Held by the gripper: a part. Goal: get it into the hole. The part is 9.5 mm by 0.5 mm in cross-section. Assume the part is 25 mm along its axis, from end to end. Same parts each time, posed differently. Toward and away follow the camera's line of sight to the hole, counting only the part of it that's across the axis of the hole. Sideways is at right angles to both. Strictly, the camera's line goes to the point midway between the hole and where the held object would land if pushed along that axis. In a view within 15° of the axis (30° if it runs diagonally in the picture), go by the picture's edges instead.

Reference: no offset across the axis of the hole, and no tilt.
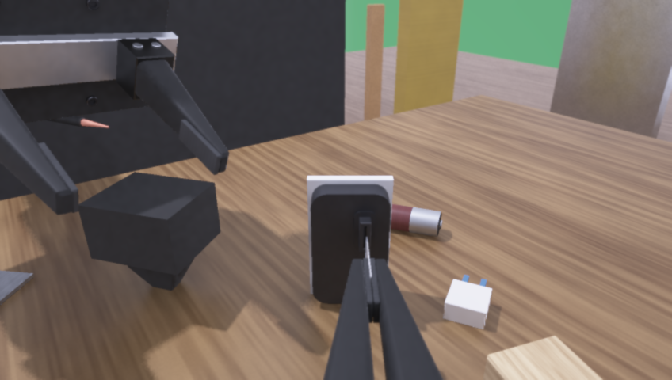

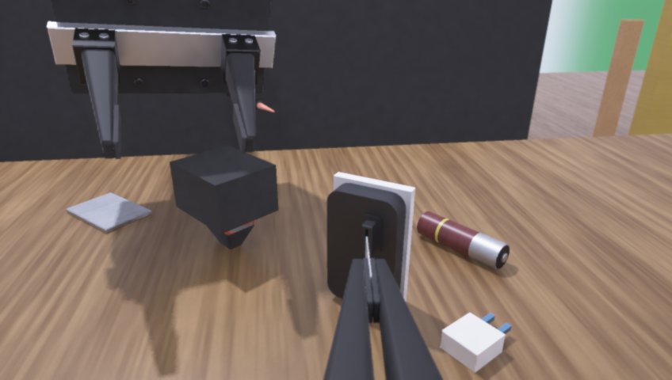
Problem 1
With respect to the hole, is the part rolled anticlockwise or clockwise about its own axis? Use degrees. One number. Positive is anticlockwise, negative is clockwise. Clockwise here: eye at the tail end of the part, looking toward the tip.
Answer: 0
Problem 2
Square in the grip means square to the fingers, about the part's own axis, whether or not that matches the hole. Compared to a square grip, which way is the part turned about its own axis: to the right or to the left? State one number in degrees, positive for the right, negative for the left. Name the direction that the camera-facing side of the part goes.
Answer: 0
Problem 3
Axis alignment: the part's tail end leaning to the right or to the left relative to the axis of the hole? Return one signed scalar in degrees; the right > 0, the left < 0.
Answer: +23
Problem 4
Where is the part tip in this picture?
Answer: (366, 247)

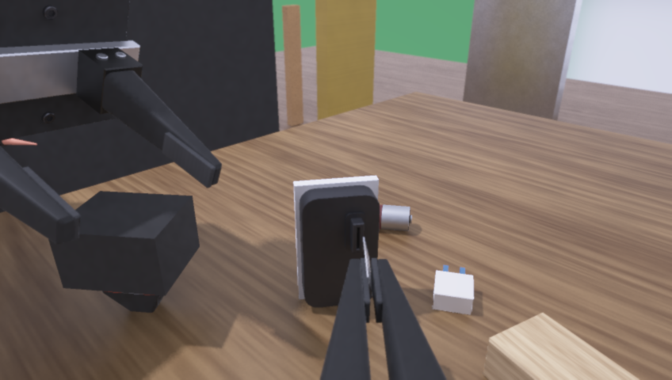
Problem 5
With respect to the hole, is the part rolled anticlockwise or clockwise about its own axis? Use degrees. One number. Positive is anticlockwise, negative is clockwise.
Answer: +13
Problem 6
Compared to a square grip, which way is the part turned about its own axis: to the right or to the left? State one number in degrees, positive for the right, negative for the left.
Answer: -13
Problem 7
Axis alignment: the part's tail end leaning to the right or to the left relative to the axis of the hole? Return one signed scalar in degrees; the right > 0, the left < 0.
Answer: -9
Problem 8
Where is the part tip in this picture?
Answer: (366, 247)

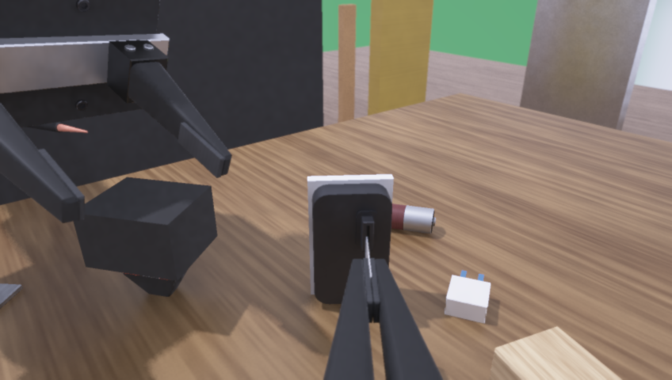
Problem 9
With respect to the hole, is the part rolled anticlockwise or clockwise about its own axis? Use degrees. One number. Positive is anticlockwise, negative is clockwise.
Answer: 0
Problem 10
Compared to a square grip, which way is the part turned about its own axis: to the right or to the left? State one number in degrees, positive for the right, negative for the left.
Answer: 0
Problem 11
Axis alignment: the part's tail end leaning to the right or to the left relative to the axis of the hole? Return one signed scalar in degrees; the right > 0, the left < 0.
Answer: -3
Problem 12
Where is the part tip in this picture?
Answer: (366, 247)

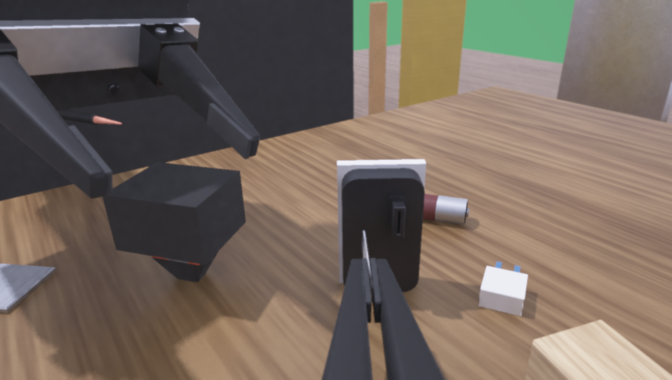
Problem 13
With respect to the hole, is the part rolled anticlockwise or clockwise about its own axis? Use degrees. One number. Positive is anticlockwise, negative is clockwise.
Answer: -1
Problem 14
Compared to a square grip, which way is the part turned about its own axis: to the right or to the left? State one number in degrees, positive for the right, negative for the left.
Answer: +1
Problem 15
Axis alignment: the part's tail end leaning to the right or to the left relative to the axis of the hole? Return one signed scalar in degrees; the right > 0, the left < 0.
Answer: 0
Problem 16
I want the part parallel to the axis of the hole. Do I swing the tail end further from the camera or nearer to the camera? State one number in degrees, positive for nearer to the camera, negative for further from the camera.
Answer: +20
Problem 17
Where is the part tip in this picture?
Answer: (363, 239)

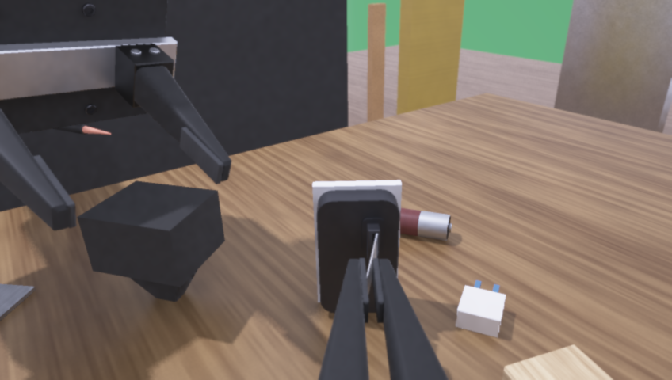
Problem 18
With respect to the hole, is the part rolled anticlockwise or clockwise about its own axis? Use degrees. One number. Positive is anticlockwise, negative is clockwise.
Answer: +2
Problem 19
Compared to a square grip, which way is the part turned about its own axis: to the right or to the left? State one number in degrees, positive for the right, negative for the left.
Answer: -4
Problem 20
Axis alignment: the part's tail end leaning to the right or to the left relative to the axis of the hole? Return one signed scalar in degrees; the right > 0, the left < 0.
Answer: -14
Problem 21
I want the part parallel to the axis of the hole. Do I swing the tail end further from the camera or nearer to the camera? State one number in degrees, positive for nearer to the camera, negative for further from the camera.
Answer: +9
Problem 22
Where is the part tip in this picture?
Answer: (377, 242)

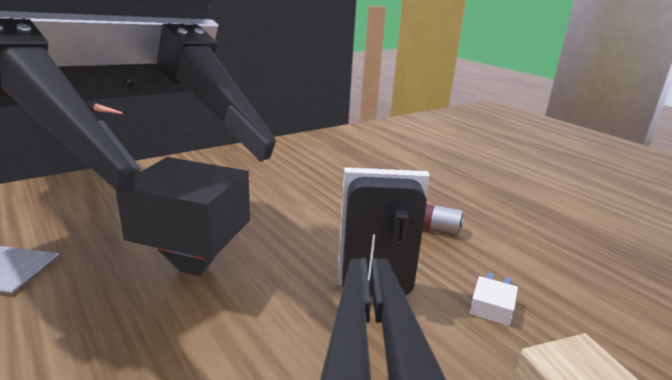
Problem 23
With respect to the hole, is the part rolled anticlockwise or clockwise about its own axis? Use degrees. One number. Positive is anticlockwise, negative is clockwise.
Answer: +1
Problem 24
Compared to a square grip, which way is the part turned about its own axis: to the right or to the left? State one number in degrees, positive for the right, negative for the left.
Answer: +1
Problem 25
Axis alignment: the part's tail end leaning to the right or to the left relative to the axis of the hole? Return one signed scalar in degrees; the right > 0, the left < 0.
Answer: -9
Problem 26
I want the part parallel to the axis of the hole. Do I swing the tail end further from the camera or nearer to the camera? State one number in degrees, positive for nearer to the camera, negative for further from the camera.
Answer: +5
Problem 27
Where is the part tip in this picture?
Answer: (373, 244)
